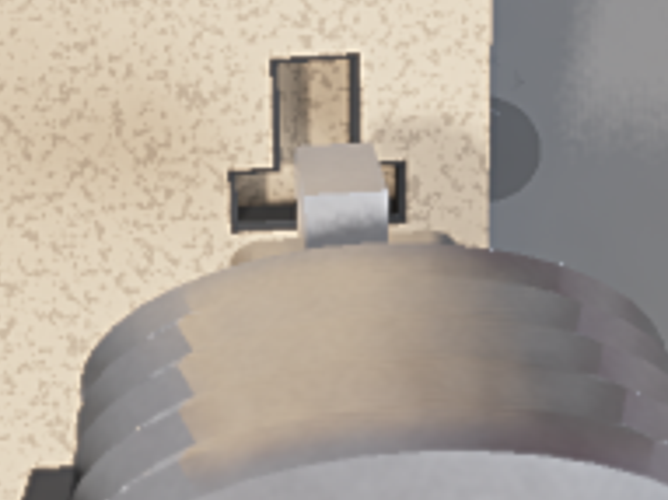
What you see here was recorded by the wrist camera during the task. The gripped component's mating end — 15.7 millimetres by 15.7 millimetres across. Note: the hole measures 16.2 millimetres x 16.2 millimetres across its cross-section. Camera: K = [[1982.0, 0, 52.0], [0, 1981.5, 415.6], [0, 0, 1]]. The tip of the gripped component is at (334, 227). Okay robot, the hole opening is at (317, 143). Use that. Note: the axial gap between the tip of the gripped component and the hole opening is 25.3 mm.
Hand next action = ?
It's lined up and straight, so guide it straight in.
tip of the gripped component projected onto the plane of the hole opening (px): (315, 144)
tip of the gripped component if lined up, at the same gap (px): (336, 226)
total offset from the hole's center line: 0.2 mm
